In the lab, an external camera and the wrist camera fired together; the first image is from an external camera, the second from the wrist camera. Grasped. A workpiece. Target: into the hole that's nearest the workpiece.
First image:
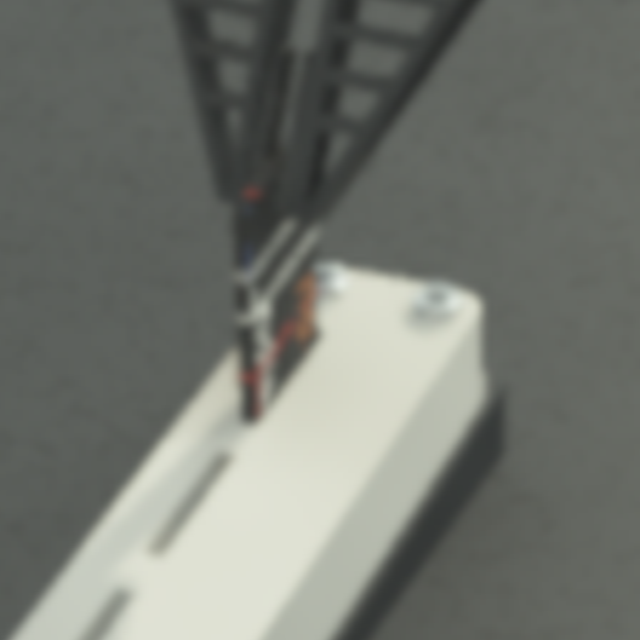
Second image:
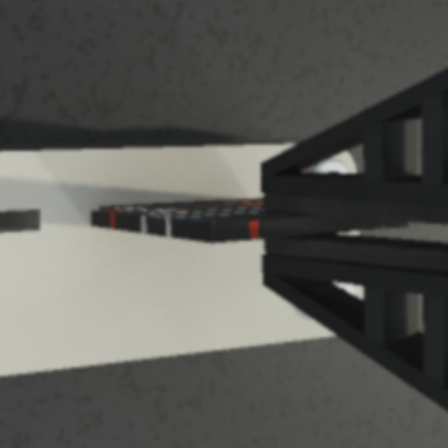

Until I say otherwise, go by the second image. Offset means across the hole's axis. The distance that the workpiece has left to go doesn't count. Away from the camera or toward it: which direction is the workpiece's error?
Toward the camera.
